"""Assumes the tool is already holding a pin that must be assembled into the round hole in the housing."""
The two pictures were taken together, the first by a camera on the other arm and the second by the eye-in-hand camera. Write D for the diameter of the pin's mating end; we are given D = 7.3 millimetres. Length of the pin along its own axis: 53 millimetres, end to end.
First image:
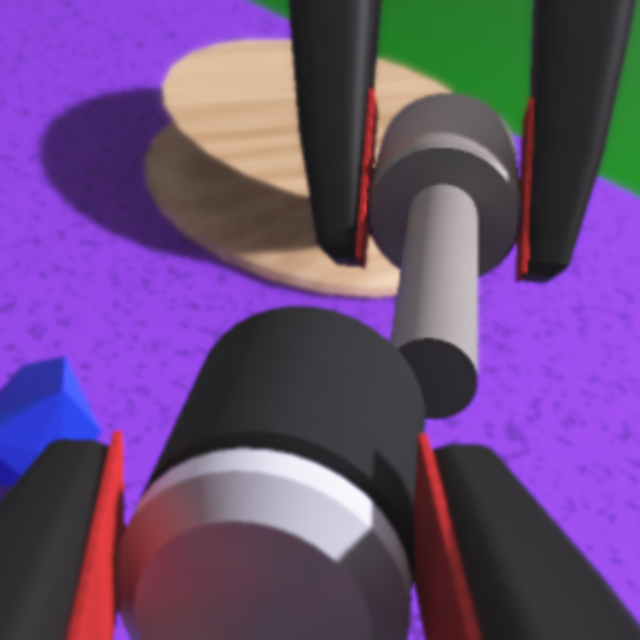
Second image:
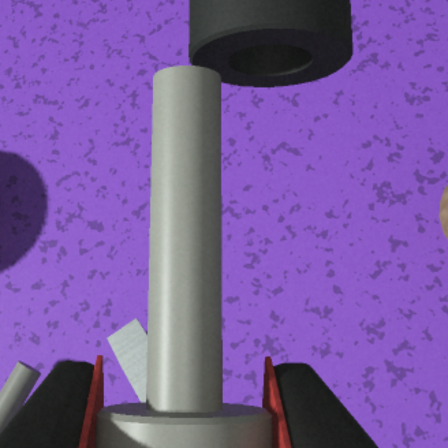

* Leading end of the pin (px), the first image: (431, 379)
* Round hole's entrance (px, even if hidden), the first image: (309, 408)
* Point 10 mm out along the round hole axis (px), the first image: (325, 347)
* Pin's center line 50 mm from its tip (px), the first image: (446, 164)
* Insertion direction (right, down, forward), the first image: [-0.20, 0.27, -0.94]
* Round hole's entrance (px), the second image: (270, 61)
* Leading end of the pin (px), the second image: (187, 78)
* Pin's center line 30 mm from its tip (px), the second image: (184, 368)
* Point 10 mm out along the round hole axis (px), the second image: (271, 147)
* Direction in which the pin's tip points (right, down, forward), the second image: [0.01, -0.97, 0.25]
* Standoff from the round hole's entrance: 3 mm
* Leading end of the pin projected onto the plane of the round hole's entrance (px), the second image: (187, 52)
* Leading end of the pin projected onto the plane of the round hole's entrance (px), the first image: (429, 398)

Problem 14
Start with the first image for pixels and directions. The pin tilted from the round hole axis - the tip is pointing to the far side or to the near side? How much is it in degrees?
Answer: Far side, 1°

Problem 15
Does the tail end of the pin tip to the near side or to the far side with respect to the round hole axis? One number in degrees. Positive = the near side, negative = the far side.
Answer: 1

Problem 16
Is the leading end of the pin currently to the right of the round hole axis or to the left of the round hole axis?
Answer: Right

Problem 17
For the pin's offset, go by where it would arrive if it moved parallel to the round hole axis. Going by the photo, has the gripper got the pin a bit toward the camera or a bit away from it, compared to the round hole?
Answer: A bit toward the camera, 3 mm.

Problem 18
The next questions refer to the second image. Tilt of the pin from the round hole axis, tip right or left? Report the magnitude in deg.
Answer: 0°
